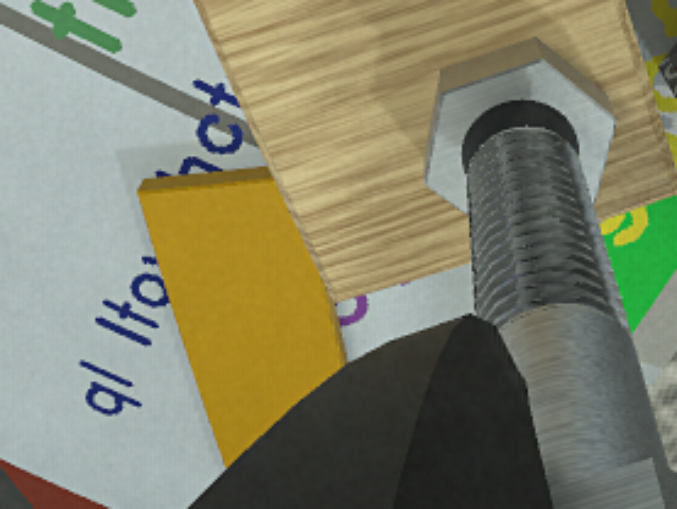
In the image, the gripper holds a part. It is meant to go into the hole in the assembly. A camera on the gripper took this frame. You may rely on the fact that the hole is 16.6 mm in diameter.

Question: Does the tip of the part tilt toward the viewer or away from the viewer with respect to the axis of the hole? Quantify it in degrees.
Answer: 0.0 degrees
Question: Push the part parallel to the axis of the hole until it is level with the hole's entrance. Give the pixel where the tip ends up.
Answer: (520, 154)
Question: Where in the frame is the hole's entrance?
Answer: (520, 153)
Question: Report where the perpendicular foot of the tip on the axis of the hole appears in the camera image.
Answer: (524, 176)
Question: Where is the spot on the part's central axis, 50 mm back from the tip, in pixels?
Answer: (568, 424)
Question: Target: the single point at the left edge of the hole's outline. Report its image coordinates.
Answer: (462, 164)
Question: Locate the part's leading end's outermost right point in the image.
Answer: (577, 167)
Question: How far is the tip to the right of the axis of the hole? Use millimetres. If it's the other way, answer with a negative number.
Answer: -0.1
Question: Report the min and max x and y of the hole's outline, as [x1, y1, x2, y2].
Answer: [461, 99, 578, 205]
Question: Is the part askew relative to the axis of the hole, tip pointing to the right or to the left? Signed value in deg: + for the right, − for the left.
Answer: 0.0
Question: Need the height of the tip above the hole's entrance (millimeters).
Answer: 6.9 mm
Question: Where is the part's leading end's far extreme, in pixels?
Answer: (532, 222)
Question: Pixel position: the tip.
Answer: (524, 177)
